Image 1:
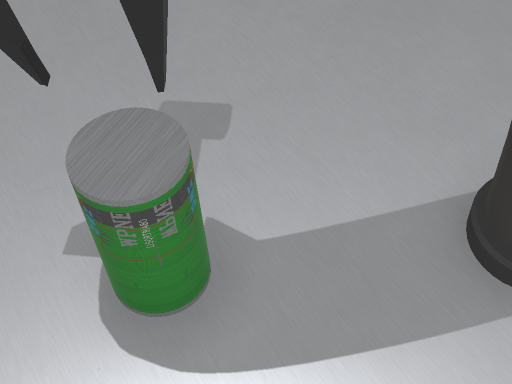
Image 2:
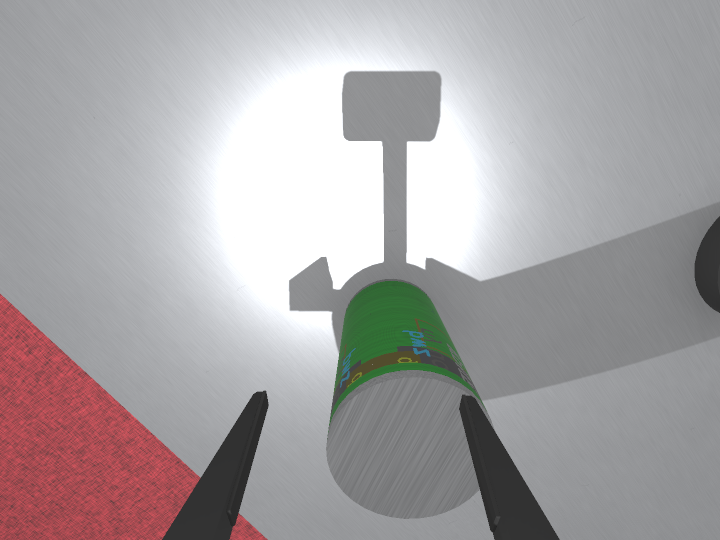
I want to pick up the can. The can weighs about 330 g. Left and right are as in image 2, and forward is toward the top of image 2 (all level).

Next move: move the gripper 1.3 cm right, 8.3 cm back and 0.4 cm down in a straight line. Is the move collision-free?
Yes
